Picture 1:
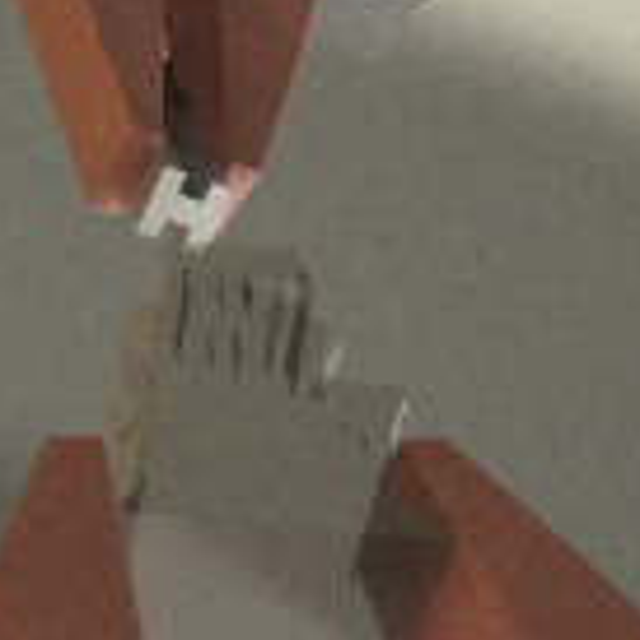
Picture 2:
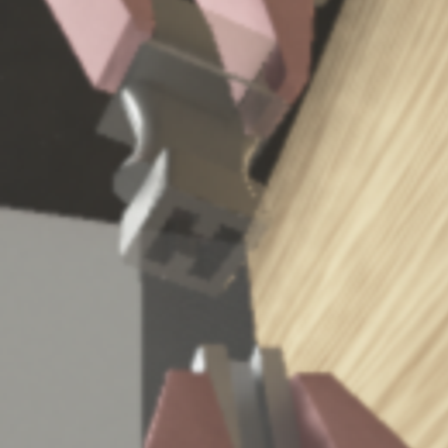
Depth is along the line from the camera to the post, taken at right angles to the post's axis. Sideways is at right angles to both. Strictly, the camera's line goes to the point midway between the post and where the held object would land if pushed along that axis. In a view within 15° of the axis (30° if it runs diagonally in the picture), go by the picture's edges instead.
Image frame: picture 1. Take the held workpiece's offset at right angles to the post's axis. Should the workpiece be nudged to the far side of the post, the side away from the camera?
No

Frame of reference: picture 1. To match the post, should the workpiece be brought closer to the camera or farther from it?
Closer

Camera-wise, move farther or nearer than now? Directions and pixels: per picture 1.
Nearer

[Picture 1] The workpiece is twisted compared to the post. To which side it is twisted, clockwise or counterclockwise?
Counterclockwise

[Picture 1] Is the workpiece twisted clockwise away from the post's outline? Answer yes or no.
No

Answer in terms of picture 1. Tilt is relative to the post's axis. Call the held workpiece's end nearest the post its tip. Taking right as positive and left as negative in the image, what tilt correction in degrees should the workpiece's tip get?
-7.6°

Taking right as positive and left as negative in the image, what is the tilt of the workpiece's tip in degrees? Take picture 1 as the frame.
7.6°

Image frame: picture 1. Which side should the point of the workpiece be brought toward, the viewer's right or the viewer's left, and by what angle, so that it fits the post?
The viewer's left, 7.6°
